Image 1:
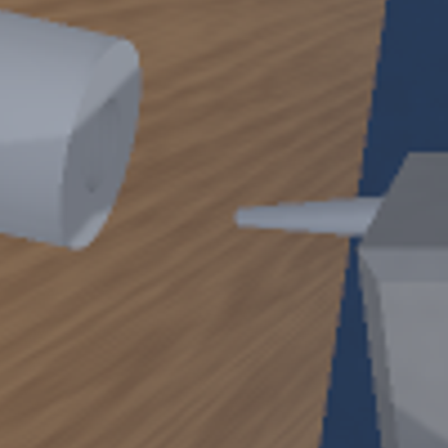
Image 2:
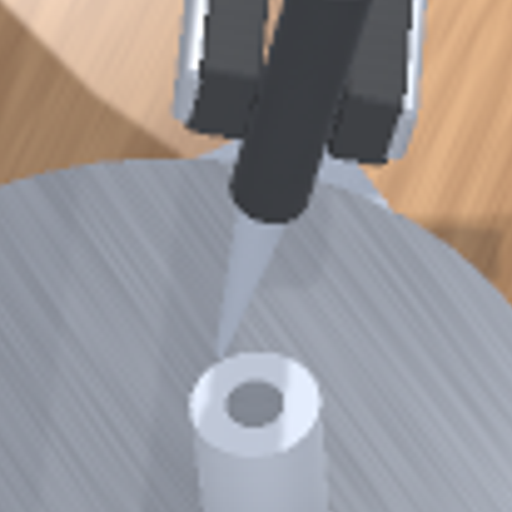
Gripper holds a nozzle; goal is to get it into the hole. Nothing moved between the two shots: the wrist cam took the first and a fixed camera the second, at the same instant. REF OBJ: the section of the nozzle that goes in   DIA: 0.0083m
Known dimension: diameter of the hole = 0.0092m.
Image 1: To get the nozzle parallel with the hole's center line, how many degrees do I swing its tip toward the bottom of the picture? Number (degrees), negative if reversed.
-13

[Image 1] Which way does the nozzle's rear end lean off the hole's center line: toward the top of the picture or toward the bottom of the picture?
up

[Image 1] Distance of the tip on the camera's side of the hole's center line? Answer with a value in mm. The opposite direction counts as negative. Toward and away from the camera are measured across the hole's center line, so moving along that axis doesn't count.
-2

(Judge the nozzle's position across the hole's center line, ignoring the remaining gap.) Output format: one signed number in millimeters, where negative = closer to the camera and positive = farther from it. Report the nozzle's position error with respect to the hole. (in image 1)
2
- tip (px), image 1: (238, 217)
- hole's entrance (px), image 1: (102, 144)
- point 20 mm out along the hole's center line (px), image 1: (314, 193)
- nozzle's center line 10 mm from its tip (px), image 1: (343, 217)
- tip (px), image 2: (220, 352)
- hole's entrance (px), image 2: (254, 403)
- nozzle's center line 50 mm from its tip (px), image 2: (283, 146)
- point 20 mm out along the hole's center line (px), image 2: (246, 324)
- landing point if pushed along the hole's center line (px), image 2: (226, 404)
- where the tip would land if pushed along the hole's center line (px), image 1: (99, 185)
